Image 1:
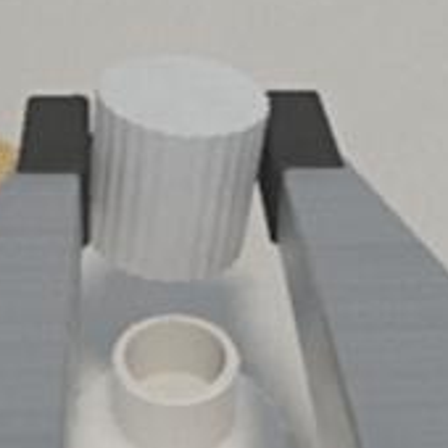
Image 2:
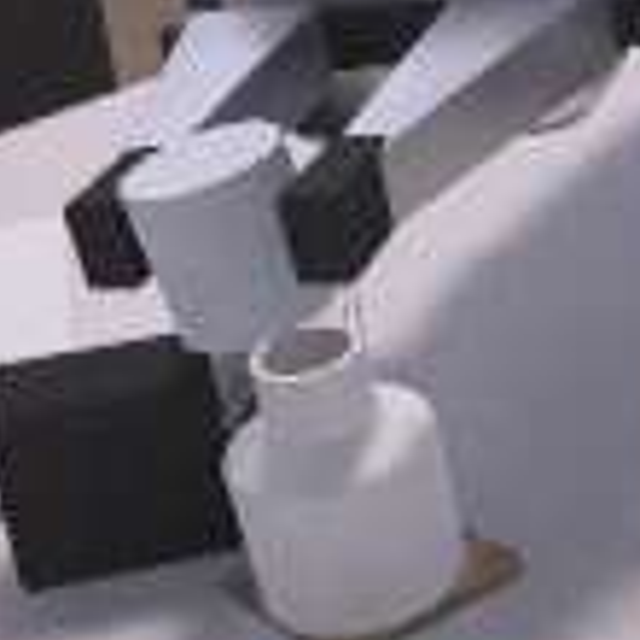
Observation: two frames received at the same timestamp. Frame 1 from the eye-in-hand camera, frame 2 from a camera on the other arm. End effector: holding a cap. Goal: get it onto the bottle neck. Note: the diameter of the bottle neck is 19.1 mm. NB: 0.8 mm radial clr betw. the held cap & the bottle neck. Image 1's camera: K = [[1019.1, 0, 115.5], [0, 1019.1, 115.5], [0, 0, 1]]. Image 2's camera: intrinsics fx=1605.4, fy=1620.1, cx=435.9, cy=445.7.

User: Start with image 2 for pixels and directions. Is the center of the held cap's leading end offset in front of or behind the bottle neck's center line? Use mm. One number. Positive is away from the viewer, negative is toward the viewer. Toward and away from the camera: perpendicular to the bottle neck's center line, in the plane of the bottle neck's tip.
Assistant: -11
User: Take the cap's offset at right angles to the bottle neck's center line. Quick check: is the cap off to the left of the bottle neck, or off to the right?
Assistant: It's off to the left.
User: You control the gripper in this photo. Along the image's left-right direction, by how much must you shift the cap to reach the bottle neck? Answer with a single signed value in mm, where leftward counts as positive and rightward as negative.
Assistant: -5 mm
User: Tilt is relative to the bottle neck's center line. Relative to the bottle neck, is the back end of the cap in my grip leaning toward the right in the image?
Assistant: No
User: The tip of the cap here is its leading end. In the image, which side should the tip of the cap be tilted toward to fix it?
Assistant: Left
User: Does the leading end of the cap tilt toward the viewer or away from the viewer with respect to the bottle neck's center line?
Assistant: Toward
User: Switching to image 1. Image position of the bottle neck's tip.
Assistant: (175, 355)
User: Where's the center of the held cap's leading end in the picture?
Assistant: (164, 231)
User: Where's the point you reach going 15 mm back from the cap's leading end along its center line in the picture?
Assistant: (175, 149)
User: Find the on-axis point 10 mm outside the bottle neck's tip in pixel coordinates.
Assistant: (175, 305)
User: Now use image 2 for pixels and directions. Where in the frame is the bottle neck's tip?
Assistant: (305, 350)
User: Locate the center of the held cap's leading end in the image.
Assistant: (259, 309)
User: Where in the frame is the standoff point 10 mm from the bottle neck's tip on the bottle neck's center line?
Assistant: (290, 294)
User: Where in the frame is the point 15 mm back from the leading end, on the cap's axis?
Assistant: (223, 219)
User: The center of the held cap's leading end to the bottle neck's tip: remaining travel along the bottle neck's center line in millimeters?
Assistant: 14 mm
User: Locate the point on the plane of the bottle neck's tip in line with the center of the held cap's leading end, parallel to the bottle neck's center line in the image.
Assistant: (282, 391)
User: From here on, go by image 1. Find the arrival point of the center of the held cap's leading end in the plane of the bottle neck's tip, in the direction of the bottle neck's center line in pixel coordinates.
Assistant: (164, 302)
